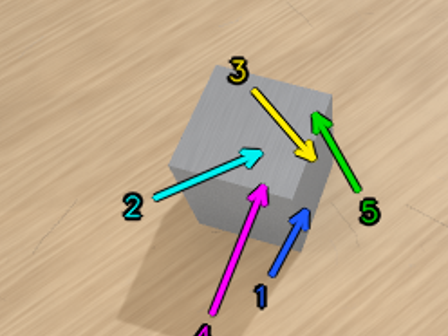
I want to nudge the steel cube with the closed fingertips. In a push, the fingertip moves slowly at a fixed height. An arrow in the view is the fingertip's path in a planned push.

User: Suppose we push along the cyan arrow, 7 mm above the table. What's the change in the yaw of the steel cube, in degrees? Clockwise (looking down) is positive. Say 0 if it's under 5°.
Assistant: 25
